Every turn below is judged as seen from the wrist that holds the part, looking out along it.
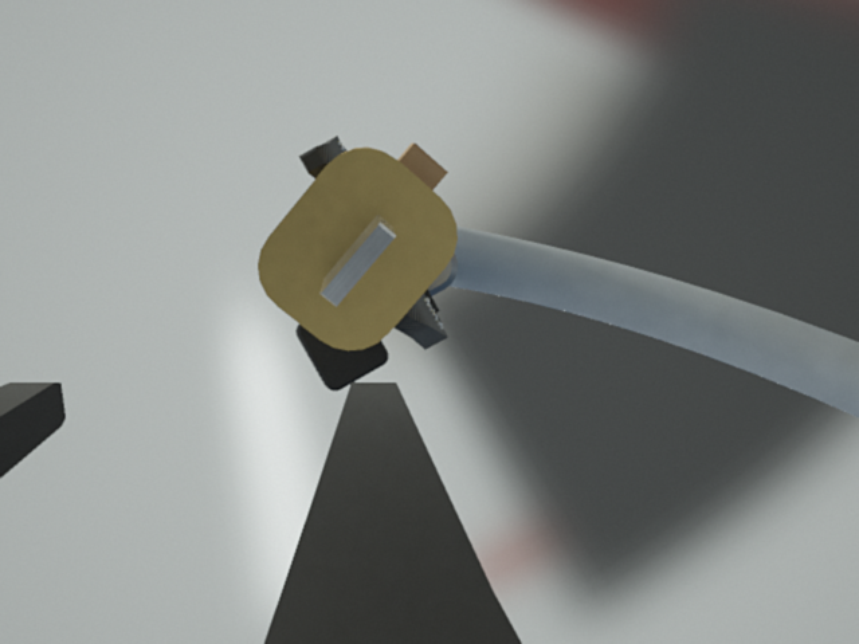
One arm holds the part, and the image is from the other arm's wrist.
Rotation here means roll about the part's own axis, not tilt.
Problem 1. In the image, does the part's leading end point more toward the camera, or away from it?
toward
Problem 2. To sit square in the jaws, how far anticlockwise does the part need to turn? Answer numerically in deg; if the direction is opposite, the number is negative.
21
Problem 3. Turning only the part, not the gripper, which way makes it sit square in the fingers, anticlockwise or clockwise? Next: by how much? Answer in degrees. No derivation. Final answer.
21° anticlockwise
